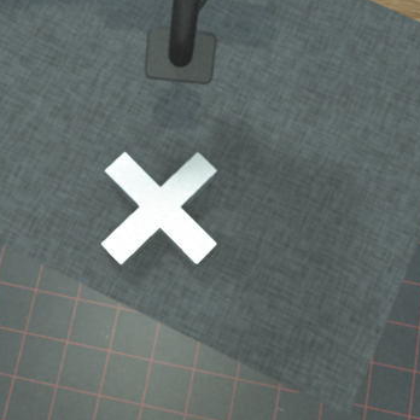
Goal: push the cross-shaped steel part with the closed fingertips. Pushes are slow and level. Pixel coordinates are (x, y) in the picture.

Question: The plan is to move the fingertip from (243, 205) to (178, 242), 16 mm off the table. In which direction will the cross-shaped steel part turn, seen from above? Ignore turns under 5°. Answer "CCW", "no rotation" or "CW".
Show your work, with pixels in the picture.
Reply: In the picture, it goes mostly left.
The center of mass is at (160, 210).
The push's line passes below the center of mass.
Pushing left, below the center of mass, turns it clockwise.
Answer: CW
